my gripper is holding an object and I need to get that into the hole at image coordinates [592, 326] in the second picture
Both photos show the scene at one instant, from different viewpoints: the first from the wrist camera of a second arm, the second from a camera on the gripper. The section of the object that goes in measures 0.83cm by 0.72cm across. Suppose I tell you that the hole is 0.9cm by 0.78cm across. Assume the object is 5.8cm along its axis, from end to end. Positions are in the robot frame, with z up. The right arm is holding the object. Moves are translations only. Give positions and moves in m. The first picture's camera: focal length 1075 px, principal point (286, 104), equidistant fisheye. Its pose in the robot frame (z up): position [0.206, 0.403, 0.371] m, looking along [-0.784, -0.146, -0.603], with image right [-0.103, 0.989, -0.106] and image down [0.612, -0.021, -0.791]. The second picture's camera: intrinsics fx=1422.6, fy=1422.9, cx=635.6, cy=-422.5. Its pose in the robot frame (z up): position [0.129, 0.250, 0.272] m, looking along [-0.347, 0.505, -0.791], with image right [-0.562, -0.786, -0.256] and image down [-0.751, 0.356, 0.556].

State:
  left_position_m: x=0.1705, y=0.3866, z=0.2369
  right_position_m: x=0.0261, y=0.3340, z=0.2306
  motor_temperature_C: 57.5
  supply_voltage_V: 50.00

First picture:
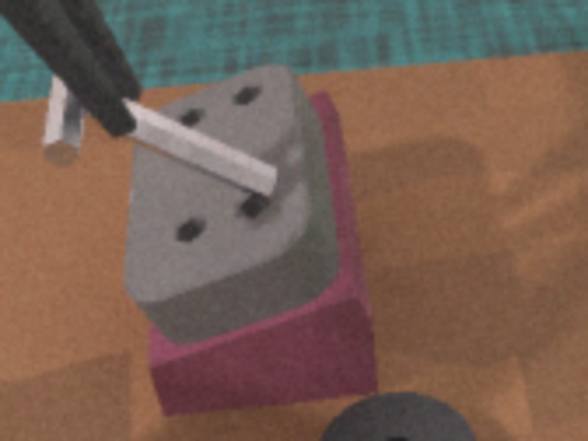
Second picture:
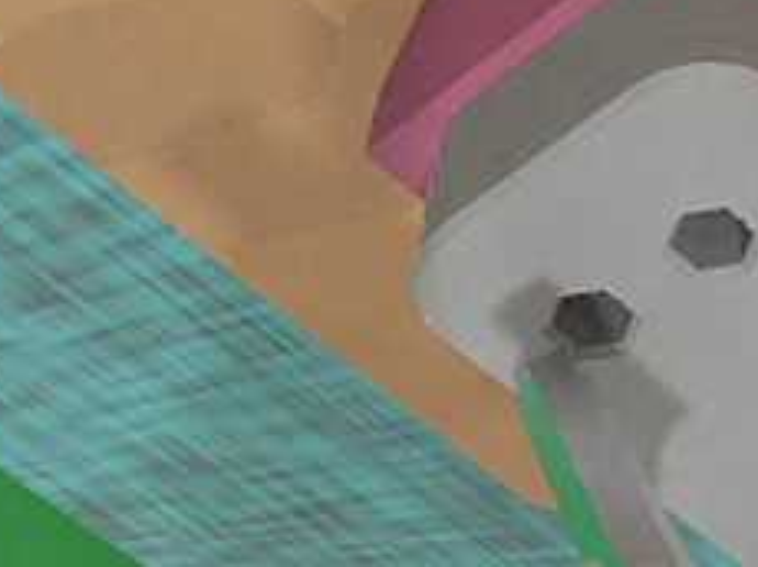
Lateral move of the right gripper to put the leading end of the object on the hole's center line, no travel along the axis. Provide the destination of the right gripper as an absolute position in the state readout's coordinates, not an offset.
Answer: x=0.0276, y=0.3283, z=0.2286
